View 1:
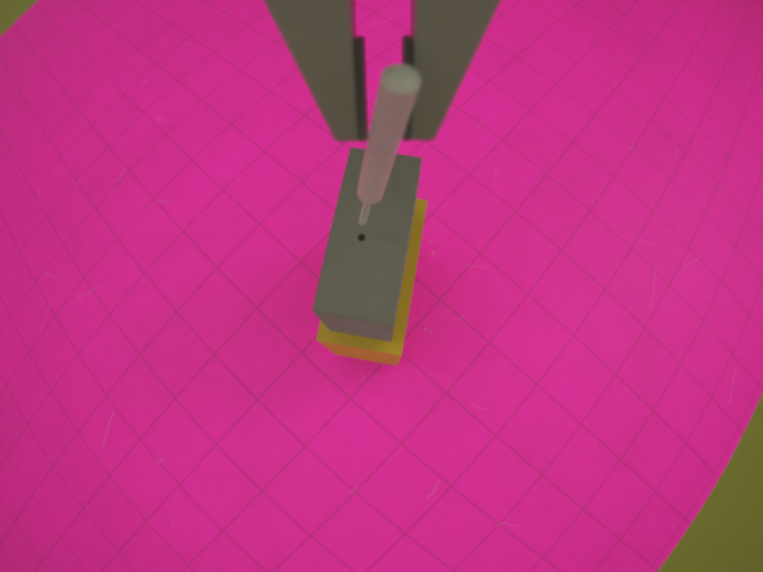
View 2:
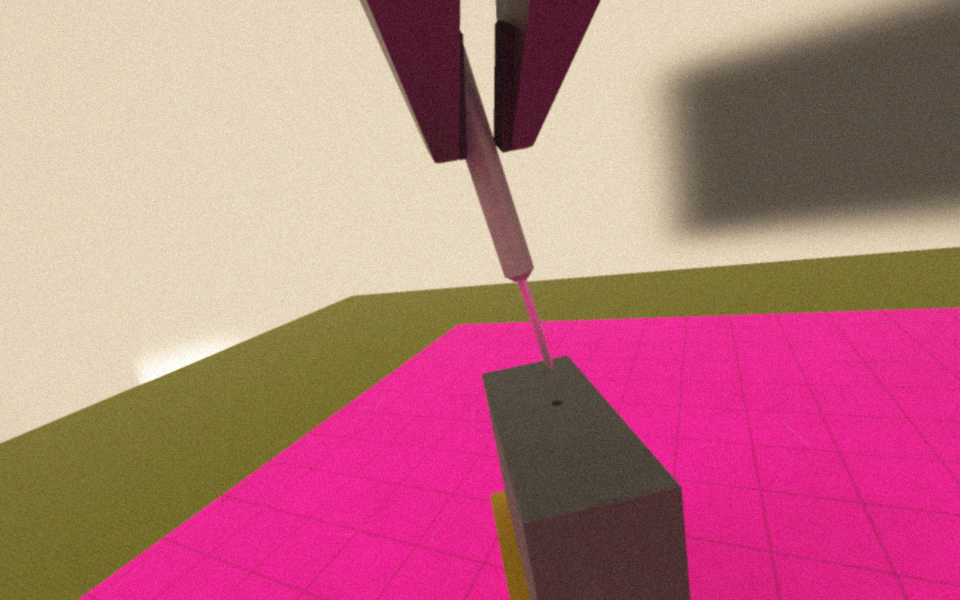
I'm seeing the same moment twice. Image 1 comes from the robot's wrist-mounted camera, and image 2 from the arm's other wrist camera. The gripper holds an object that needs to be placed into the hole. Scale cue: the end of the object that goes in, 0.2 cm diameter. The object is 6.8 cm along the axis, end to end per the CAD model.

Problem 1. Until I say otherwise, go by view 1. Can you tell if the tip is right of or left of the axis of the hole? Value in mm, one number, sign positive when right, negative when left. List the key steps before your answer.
Tip at x=361, y=225, hole at x=361, y=237
Gap along the axis ≈ 7.9 mm
Pushed straight in, it lands at x=362, y=235
Its miss has a component of 1.8 px right
Scale that way ≈ 3.23 px/mm
Offset = 1.8 / 3.23 = 0.6 mm
Answer: +0.6

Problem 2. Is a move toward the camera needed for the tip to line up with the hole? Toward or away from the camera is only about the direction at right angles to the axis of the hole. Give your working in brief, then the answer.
View 1: tip at x=361, y=225, hole at x=361, y=237
View 2: tip at x=551, y=372, hole at x=557, y=403
Let g be the gap along the axis, d the offset away from view 1's camera, and s the offset to the right in view 1
s ≈ 0.6 mm
In view 1 it looks 3.5 mm out along the axis: 0.36 g + 0.93 d - 0.01 s = 3.5
In view 2 it looks 6.5 mm out along the axis: 0.88 g - 0.41 d - 0.24 s = 6.5
Solving: g = 7.9 mm, d = 0.7 mm
Answer: Yes

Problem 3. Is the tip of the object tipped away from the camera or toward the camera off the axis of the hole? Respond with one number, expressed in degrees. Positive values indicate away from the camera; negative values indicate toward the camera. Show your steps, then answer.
Tip at x=361, y=225
50 mm back along its center line: x=385, y=133
If it were straight, that would be at x=346, y=126
The difference has a component of 11.0 px toward the camera
At about 4.31 px/mm, that's 11.0 / 4.31 = 2.6 mm
Its back end leans asin(2.6 / 50) = 3° that way, so its tip points away from the camera
Answer: +3

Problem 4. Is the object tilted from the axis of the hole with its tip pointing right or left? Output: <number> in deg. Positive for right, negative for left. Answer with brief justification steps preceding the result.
Tip at x=361, y=225
50 mm back along its center line: x=385, y=133
If it were straight, that would be at x=346, y=126
The difference has a component of 37.4 px right
At about 5.37 px/mm, that's 37.4 / 5.37 = 7.0 mm
Its back end leans asin(7.0 / 50) = 8° that way, so its tip points left
Answer: -8
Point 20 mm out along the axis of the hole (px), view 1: x=357, y=211
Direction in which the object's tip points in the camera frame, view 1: [-0.13, 0.21, 0.97]
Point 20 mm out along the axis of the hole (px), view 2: x=544, y=317
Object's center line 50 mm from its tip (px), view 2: x=475, y=136
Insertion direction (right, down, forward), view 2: [0.18, 0.95, 0.25]
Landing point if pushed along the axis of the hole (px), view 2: x=556, y=405

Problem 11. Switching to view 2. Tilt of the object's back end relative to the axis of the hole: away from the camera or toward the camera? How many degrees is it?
Toward, 2°

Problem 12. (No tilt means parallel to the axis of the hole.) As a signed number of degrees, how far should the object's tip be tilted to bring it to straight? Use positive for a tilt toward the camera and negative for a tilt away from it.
+2°

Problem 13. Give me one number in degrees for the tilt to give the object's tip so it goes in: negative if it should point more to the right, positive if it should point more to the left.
+8°

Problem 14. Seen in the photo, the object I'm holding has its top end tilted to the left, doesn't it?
Yes
